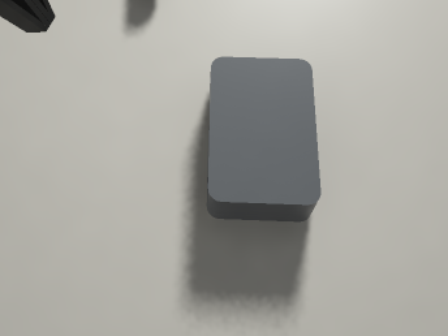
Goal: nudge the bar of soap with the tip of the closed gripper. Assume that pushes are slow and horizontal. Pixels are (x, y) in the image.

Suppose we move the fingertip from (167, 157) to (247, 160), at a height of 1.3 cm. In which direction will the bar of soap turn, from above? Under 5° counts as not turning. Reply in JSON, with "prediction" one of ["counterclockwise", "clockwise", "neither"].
{"prediction": "counterclockwise"}
